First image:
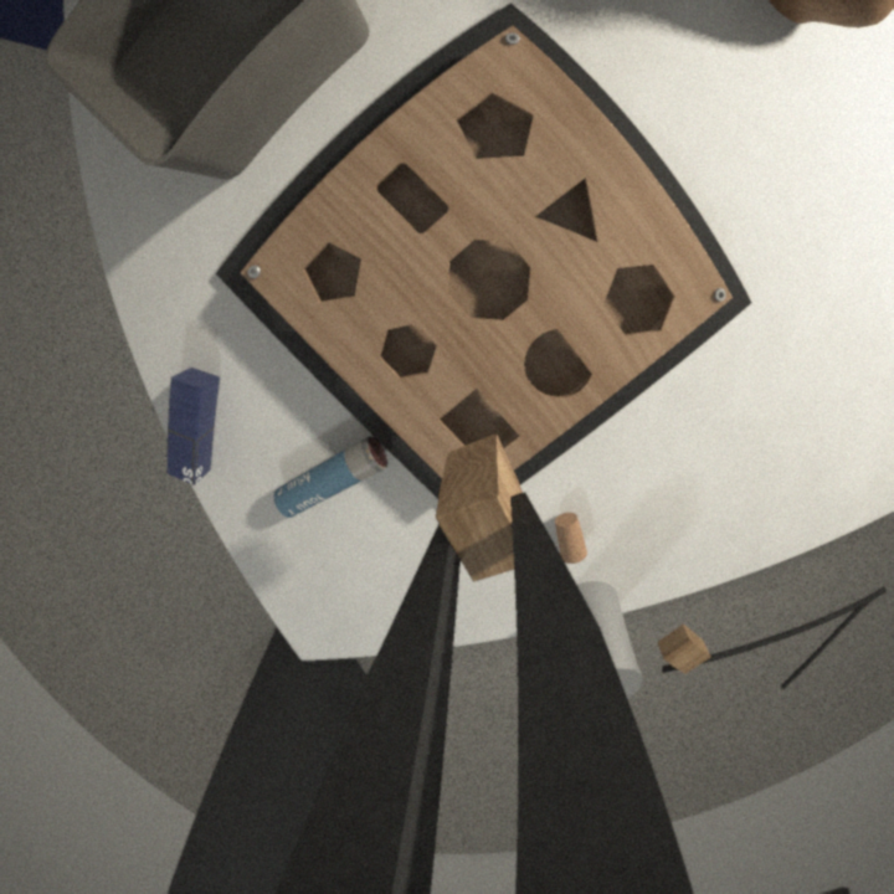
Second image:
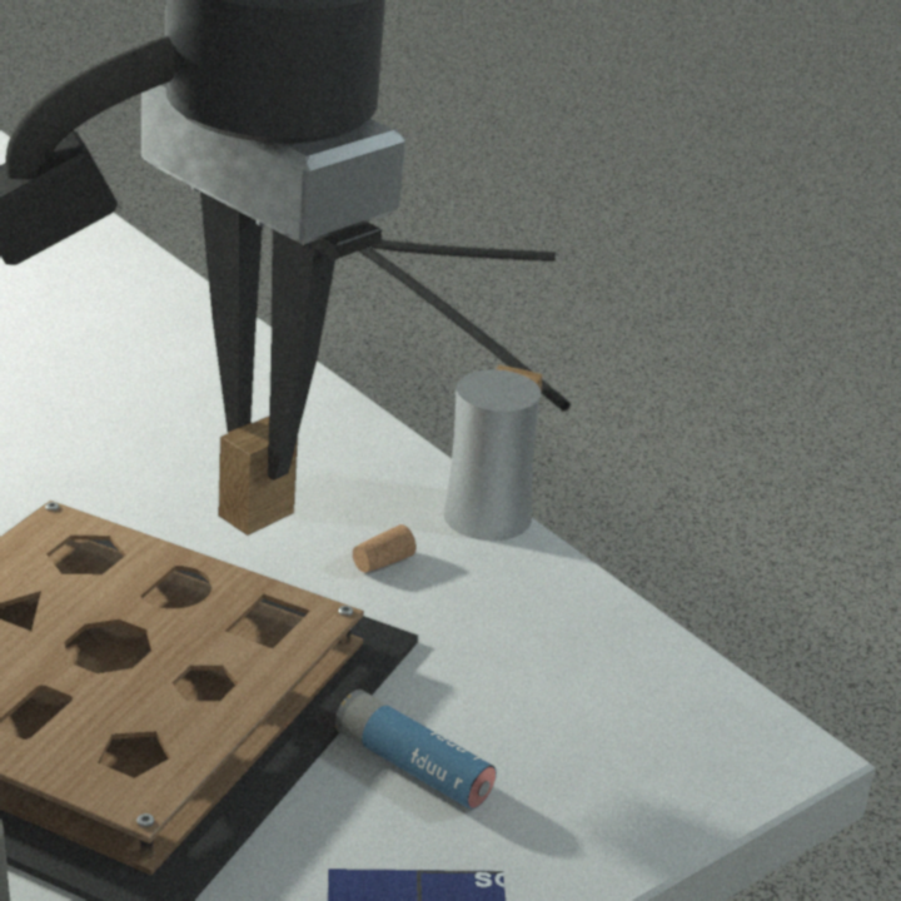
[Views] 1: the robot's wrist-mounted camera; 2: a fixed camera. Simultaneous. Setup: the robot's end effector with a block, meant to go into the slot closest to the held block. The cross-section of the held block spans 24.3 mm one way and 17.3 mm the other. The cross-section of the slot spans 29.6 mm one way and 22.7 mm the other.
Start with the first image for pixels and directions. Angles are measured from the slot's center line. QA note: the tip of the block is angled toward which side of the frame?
Right

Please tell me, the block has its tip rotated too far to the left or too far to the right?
Too far to the right.

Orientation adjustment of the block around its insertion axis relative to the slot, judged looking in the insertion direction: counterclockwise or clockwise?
counterclockwise

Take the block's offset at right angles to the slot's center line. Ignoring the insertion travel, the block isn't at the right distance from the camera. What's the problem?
It's too close to the camera.

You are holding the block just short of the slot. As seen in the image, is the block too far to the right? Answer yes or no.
Yes
